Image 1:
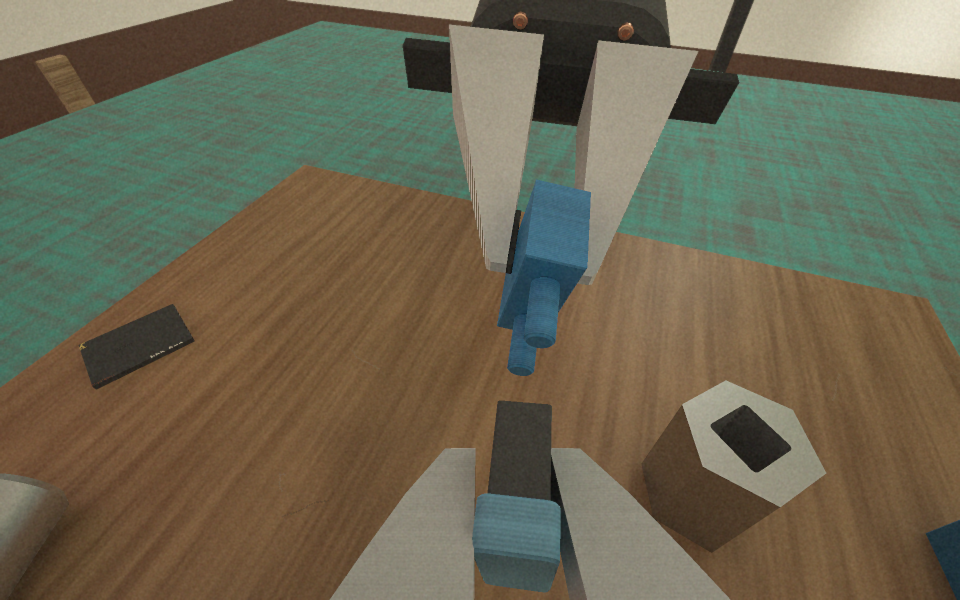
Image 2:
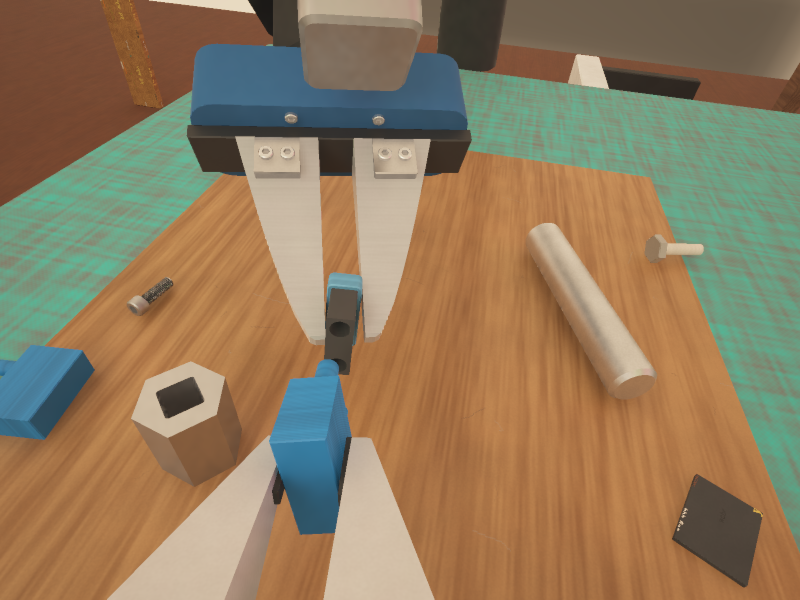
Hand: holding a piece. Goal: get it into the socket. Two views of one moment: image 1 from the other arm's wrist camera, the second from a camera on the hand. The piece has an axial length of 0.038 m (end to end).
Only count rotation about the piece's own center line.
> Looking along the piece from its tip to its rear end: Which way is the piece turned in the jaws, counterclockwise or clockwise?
clockwise

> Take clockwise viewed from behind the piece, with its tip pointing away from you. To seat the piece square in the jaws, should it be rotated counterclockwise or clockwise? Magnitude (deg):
7° clockwise

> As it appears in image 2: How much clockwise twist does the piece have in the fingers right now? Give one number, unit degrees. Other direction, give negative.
-7

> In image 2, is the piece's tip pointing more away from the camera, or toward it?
away
